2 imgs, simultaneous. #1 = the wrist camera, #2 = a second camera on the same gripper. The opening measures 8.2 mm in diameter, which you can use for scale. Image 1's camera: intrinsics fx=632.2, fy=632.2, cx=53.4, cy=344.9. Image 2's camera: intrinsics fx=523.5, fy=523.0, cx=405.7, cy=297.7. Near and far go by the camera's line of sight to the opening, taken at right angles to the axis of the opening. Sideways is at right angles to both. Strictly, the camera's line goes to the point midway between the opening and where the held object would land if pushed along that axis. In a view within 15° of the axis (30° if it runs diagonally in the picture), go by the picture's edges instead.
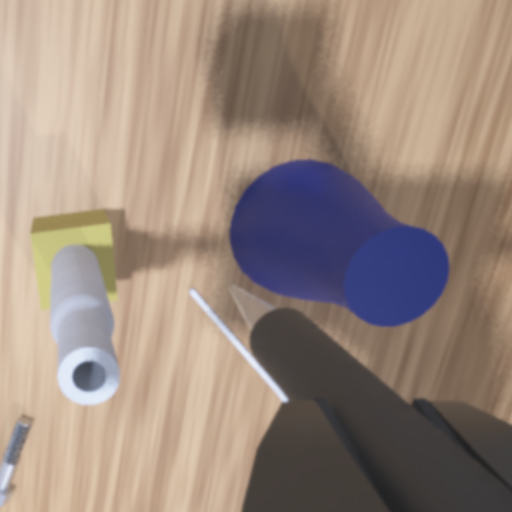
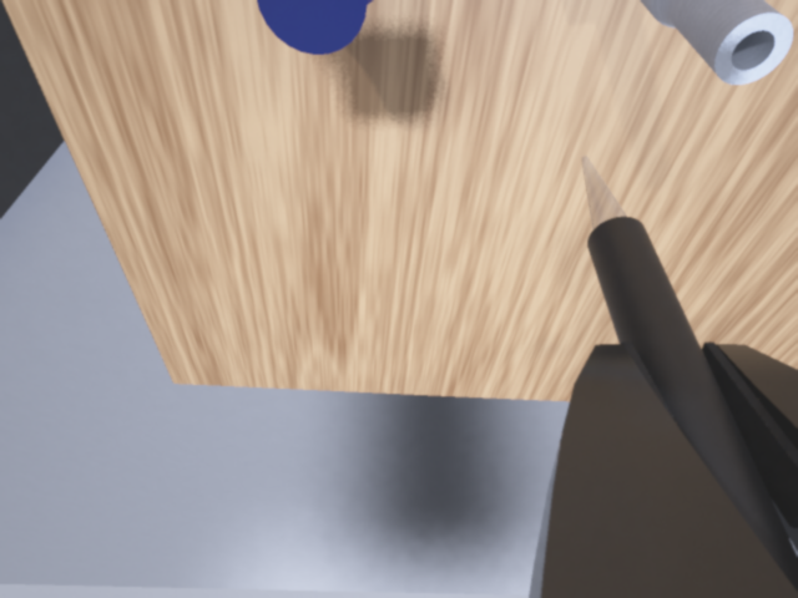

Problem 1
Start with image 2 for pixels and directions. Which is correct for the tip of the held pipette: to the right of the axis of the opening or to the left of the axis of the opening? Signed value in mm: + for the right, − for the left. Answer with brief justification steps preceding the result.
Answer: Tip at (584, 158), opening at (753, 50)
Gap along the axis ≈ 4.6 mm
Pushed straight in, it lands at (580, 147)
Its miss has a component of 196.7 px to the left
Scale that way ≈ 5.24 px/mm
Offset = 196.7 / 5.24 = 37.5 mm
Final answer: -37.5
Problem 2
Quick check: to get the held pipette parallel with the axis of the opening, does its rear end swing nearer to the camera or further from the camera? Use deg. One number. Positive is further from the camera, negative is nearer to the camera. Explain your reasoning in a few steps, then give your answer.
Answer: If it were straight, the held pipette would be seen about 37° from end-on
It's seen about 35° from end-on
Its rear end leans 37 - 35 = 2° nearer to the camera, so its tip points further from the camera
Final answer: +2
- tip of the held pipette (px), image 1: (232, 287)
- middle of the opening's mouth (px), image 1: (89, 376)
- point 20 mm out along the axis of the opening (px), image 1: (94, 415)
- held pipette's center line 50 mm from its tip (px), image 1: (332, 391)
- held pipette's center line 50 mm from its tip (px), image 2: (647, 319)
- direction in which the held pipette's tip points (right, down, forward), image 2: [0.02, -0.72, 0.69]
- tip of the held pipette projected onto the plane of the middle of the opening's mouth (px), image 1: (227, 282)
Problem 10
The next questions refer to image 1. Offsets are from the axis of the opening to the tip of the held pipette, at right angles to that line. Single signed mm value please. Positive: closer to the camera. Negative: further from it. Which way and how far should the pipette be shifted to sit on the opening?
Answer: -7.2
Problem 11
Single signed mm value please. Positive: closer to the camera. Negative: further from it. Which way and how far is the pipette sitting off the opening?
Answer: 7.2
